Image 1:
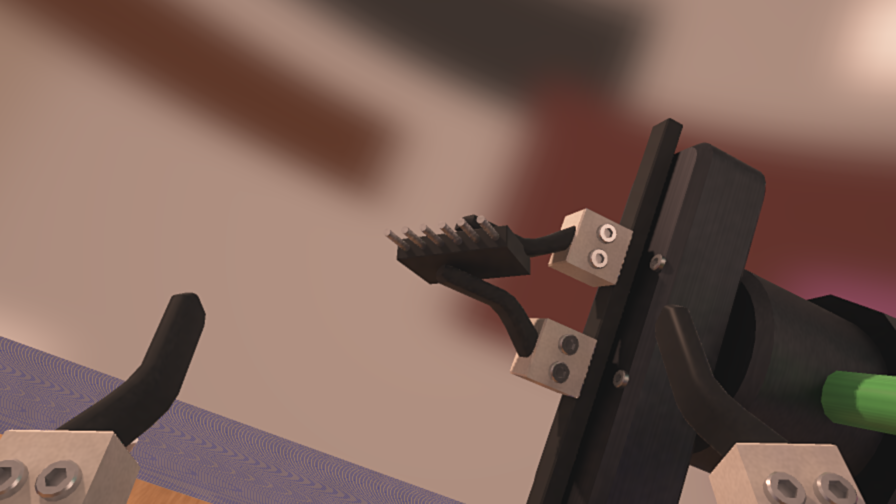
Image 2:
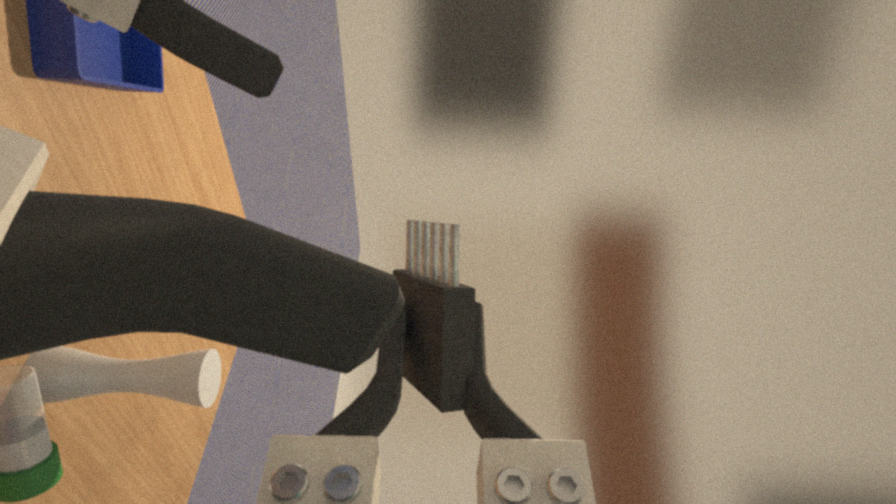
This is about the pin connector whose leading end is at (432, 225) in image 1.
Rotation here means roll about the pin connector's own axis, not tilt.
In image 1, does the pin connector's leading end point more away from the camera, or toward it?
toward
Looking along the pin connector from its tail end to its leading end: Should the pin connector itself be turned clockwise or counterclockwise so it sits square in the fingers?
counterclockwise
